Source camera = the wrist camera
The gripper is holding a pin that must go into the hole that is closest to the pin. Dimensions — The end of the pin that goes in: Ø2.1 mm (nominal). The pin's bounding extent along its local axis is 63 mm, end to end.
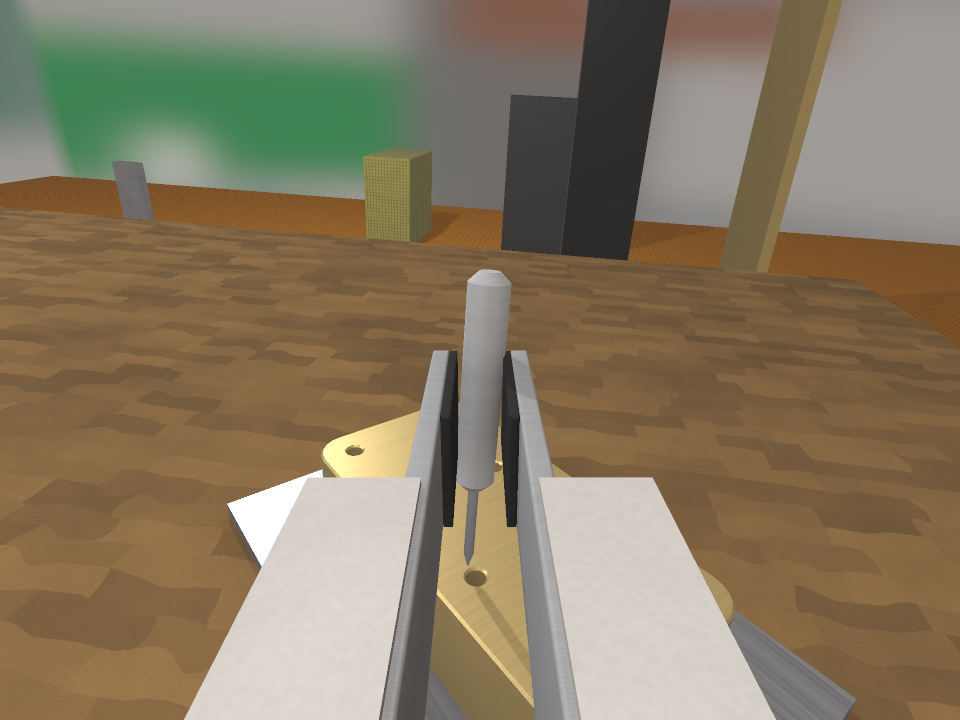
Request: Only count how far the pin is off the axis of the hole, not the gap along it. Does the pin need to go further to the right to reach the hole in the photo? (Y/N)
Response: Y
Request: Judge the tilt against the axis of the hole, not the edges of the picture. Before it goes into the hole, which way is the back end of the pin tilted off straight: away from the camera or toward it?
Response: The back end is tilted 8° away from the camera.
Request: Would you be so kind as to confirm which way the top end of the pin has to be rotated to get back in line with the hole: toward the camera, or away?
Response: Toward
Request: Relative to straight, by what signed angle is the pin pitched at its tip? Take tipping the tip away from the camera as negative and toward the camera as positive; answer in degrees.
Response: +8°
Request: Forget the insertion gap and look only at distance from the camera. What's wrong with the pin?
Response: Too far from the camera.
